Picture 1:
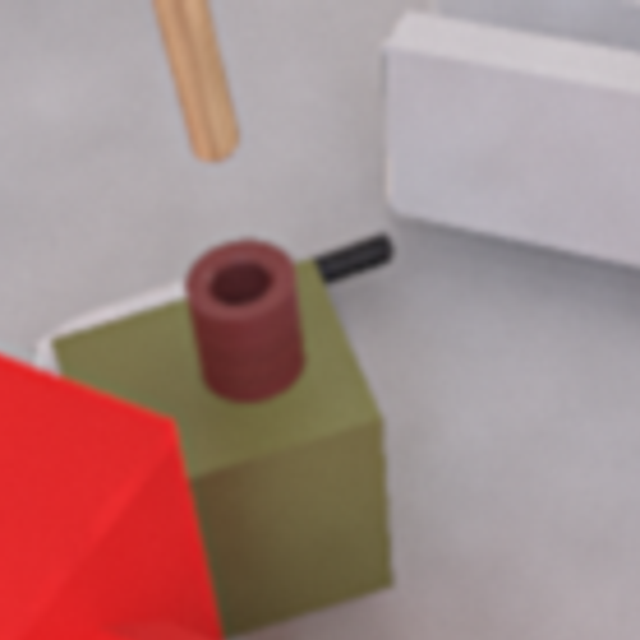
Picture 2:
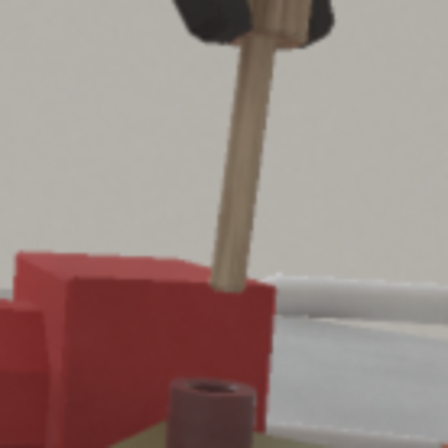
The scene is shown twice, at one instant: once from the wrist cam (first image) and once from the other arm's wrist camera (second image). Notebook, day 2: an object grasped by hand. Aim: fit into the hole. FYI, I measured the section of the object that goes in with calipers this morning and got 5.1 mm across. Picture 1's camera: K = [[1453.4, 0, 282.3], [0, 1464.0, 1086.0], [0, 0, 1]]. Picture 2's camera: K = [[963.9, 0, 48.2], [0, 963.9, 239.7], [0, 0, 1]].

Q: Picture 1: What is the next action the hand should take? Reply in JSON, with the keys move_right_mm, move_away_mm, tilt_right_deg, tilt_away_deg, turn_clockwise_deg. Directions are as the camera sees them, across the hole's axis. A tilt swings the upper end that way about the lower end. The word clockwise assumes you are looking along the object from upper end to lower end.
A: {"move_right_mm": 0.2, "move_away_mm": -0.8, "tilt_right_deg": 5, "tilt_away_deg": 0, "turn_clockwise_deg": 0}
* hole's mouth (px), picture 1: [239, 279]
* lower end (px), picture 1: [218, 150]
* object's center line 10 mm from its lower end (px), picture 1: [192, 51]
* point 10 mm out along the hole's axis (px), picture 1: [226, 193]
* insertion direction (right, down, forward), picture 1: [0.11, 0.39, 0.92]
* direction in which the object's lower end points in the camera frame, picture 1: [0.20, 0.38, 0.90]
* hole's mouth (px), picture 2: [213, 386]
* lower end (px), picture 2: [226, 291]
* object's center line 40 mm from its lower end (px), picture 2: [261, 16]
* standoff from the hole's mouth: 14.1 mm
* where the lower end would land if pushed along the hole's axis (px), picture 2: [218, 387]
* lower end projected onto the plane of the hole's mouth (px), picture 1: [237, 274]

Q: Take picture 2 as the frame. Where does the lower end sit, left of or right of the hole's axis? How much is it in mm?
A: right, 0.8 mm

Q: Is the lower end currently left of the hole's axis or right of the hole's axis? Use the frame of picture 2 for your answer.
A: right
